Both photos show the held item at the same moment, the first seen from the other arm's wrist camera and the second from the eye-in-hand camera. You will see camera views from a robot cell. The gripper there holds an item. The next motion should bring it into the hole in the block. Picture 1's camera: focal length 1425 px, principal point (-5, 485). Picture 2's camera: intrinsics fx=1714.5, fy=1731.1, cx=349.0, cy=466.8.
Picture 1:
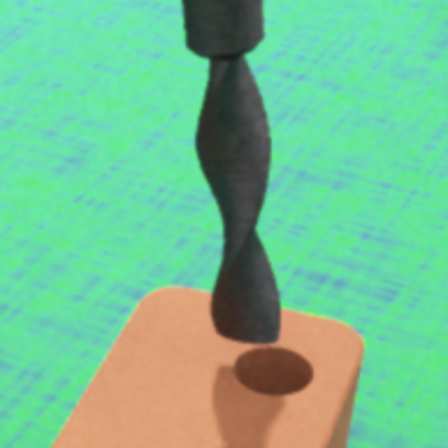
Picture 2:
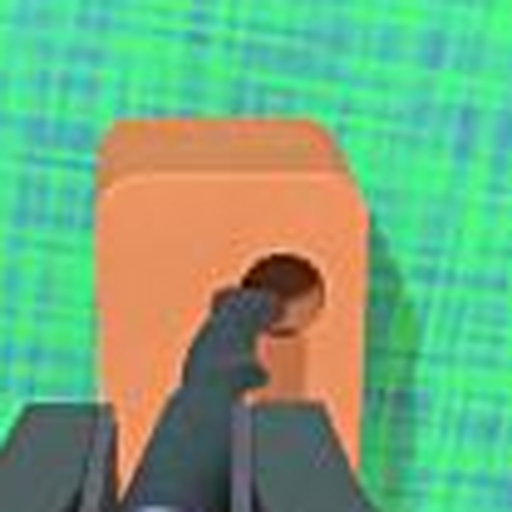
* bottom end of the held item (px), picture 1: (247, 334)
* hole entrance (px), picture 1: (273, 370)
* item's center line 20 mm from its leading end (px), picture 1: (237, 201)
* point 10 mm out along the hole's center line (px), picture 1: (281, 311)
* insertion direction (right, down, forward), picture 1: [0.03, 0.73, 0.68]
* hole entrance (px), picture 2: (282, 295)
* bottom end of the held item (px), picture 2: (250, 305)
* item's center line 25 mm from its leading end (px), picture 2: (225, 372)
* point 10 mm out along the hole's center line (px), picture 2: (289, 324)
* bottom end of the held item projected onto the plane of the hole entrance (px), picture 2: (247, 292)
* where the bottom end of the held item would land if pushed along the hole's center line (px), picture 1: (244, 361)
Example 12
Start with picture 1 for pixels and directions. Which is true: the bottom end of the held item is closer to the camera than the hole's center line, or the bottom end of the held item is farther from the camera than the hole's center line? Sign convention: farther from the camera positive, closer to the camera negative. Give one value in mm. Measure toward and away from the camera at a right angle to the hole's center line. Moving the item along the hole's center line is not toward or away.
1.3
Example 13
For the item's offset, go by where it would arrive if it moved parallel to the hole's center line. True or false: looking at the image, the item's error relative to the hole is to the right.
False
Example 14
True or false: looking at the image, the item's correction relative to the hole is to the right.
True
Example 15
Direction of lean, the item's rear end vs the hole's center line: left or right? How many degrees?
9° left
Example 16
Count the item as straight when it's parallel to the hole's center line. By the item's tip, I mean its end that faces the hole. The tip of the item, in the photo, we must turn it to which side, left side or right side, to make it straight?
left
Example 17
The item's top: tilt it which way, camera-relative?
Toward the camera.
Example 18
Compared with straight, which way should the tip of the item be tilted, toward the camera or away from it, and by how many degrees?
Away from the camera, 5°
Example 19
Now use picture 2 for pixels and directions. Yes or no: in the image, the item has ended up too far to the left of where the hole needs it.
Yes
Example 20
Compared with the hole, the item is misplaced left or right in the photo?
Left
